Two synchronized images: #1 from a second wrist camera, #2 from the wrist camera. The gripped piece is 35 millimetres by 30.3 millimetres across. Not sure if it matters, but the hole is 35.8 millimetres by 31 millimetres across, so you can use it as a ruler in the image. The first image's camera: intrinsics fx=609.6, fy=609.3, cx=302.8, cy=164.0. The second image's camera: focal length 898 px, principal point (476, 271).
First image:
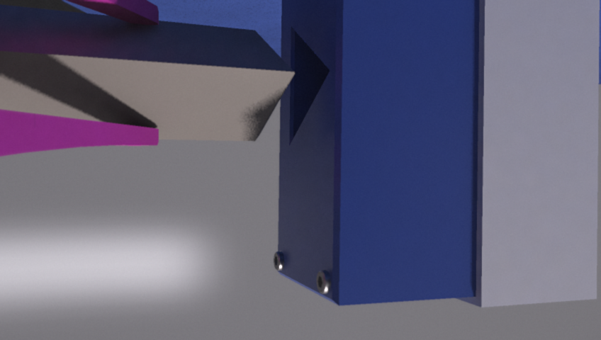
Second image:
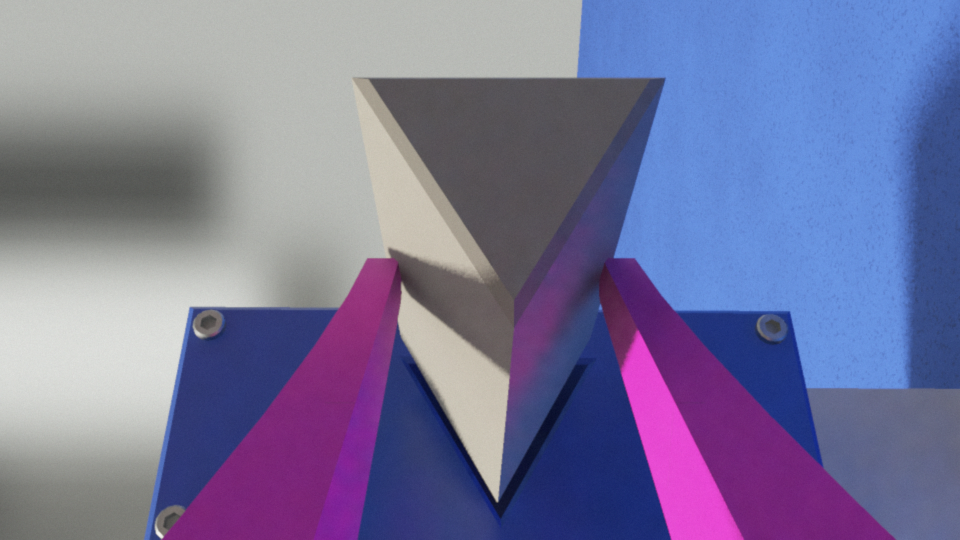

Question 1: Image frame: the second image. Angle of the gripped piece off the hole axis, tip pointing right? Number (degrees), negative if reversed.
0
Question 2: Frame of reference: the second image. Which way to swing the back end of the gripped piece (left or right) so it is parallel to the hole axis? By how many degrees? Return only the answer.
0°
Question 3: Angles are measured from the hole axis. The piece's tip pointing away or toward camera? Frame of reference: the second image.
away
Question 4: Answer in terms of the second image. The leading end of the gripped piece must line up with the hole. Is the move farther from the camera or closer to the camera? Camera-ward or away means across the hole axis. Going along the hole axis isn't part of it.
Farther
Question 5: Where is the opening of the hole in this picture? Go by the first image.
(302, 81)
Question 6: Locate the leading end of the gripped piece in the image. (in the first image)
(270, 81)
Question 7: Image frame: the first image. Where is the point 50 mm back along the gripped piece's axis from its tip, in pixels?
(96, 70)
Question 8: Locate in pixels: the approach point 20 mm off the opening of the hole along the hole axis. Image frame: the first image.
(238, 76)
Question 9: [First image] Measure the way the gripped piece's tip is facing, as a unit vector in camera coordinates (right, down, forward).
[0.91, 0.00, 0.42]
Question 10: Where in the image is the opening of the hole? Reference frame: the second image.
(499, 410)
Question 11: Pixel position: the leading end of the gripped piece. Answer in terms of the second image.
(496, 391)
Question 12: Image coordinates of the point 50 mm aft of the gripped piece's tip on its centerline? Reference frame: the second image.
(503, 264)
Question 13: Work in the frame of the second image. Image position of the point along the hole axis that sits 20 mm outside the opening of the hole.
(503, 364)
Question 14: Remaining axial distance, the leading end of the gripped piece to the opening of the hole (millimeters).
10.4 mm
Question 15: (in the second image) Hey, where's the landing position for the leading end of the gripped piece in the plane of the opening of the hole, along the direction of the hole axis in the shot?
(494, 414)
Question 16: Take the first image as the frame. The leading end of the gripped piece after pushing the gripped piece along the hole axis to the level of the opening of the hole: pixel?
(302, 83)
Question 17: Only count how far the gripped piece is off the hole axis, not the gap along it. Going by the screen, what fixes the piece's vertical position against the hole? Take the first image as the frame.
Bring it higher
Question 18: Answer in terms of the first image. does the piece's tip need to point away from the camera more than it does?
no
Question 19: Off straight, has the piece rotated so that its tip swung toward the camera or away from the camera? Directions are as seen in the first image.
Away from the camera
